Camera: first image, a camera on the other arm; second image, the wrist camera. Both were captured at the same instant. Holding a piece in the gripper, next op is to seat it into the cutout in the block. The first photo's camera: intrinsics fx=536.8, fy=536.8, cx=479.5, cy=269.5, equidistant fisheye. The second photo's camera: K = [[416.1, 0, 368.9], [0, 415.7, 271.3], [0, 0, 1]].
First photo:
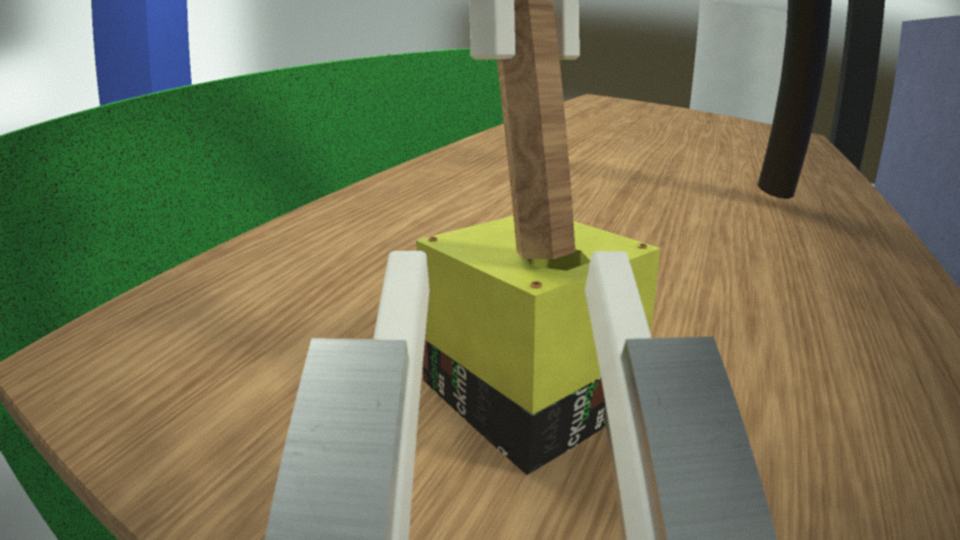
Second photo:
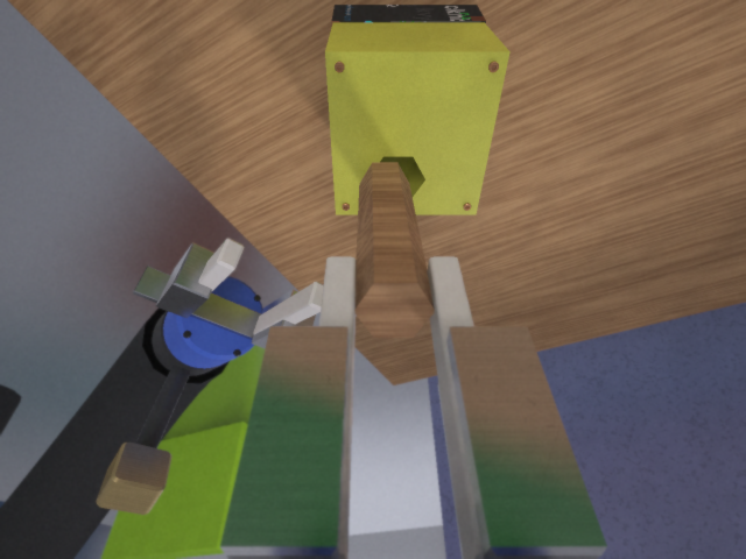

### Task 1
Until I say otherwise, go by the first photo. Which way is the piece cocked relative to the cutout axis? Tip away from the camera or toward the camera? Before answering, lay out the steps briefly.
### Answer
If it were straight, the piece would be seen about 70° from end-on
It's seen about 76° from end-on
Its rear end leans 76 - 70 = 6° away from the camera, so its tip points toward the camera
Answer: toward

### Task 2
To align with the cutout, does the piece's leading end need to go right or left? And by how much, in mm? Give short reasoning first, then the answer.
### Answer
Tip at (545, 251), cutout at (557, 257)
Gap along the axis ≈ 4.1 mm
Pushed straight in, it lands at (545, 261)
Its miss has a component of 11.6 px left
Scale that way ≈ 2.53 px/mm
Offset = 11.6 / 2.53 = 4.6 mm
Answer: right, 4.6 mm

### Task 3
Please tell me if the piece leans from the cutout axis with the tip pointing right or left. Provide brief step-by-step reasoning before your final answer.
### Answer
Tip at (545, 251)
50 mm back along its center line: (534, 122)
If it were straight, that would be at (546, 122)
The difference has a component of 12.7 px left
At about 2.71 px/mm, that's 12.7 / 2.71 = 4.7 mm
Its rear end leans asin(4.7 / 50) = 5° that way, so its tip points right
Answer: right

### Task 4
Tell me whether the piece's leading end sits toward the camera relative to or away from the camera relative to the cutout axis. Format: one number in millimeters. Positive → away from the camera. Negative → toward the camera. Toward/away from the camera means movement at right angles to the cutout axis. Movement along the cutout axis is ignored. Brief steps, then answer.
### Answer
The first photo: tip at (545, 251), cutout at (557, 257)
The second photo: tip at (384, 183), cutout at (397, 179)
Let g be the gap along the axis, d the offset away from the first photo's camera, and s the offset to the right in the first photo
s ≈ -4.6 mm
In the first photo it looks 2.3 mm out along the axis: 0.94 g + 0.35 d = 2.3
In the second photo it looks -6.2 mm across the axis (right is positive): 0.79 d + 0.61 s = -6.2
Solving: g = 4.0 mm, d = -4.3 mm
Answer: -4.3
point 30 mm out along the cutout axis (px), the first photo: (558, 184)
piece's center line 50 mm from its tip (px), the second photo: (388, 235)
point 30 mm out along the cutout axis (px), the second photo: (400, 215)
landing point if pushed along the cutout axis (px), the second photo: (384, 179)
